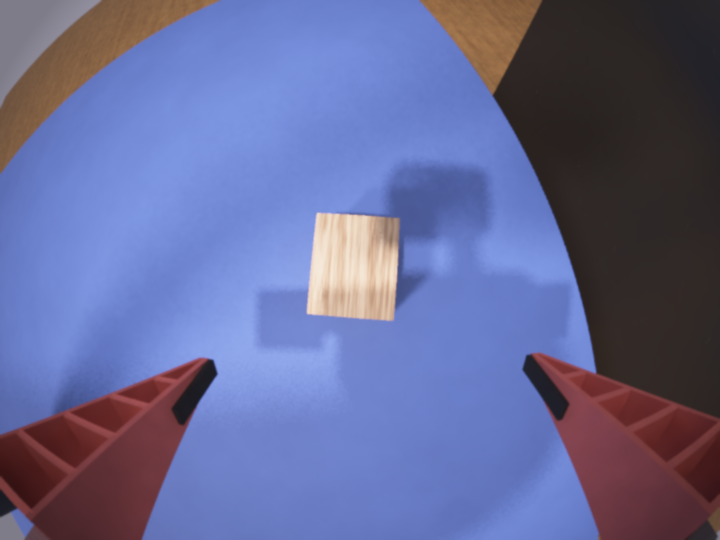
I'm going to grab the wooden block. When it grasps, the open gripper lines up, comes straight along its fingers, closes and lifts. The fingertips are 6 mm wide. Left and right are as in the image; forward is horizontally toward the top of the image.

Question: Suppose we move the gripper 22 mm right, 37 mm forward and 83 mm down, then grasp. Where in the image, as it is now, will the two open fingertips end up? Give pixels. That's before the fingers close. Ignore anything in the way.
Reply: (325, 277) and (486, 274)

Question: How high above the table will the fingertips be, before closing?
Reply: 24 mm

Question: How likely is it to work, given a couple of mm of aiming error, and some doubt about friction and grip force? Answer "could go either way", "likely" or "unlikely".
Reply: unlikely

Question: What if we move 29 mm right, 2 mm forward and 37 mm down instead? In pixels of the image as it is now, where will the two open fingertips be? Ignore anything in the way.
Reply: (325, 350) and (538, 338)

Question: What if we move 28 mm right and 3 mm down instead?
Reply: (305, 371) and (584, 351)

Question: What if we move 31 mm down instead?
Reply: (252, 353) and (487, 349)

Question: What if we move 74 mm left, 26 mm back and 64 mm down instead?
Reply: (165, 376) and (317, 392)

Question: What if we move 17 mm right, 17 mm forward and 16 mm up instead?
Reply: (242, 316) and (595, 303)

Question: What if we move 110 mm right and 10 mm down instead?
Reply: (544, 356) and (678, 327)

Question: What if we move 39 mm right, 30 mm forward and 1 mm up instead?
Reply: (338, 271) and (606, 266)
